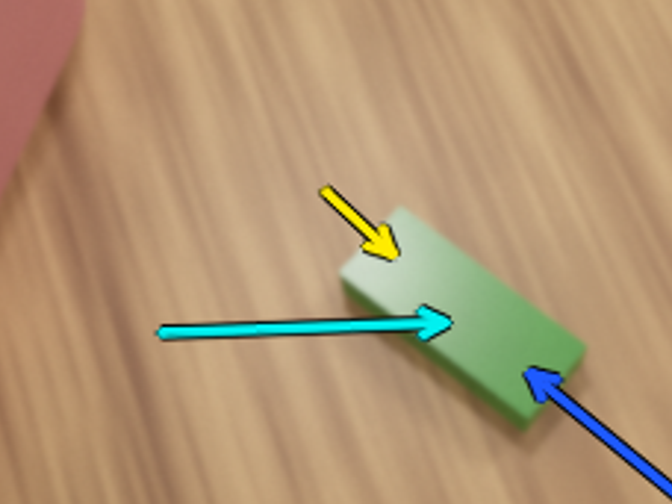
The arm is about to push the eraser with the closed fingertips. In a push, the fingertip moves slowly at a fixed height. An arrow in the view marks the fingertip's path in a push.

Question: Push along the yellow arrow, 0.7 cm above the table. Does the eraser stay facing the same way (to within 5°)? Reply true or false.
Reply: true
